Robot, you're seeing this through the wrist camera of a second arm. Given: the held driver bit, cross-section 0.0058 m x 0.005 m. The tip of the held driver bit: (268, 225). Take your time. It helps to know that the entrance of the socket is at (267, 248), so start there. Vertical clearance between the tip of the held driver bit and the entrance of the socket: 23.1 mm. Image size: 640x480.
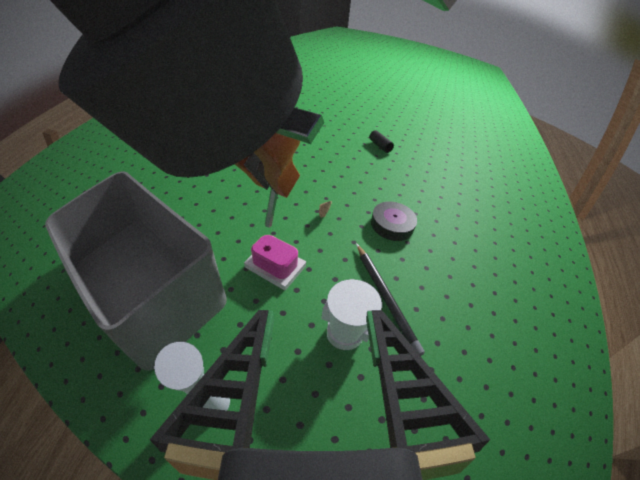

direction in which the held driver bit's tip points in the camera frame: [-0.24, 0.68, 0.69]
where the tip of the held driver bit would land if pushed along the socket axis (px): (269, 246)
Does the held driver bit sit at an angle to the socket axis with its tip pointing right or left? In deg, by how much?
10.1° left
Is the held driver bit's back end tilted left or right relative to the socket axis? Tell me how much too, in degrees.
10.1° right
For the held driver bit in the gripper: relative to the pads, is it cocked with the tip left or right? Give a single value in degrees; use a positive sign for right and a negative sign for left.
-8.5
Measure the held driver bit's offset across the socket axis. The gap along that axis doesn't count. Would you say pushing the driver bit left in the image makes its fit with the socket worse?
No
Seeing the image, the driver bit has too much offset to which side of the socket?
The right
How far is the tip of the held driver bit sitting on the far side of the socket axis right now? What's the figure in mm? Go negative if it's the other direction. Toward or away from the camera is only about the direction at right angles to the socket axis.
2.2
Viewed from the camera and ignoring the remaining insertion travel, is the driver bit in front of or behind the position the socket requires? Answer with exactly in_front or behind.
behind
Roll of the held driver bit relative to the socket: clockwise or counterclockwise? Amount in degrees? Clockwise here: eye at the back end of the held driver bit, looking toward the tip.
Can't tell exactly from this view: probably between 43.0° clockwise and 1.0° counterclockwise. I'd look again from closer, or from another side.
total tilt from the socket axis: 10.1°
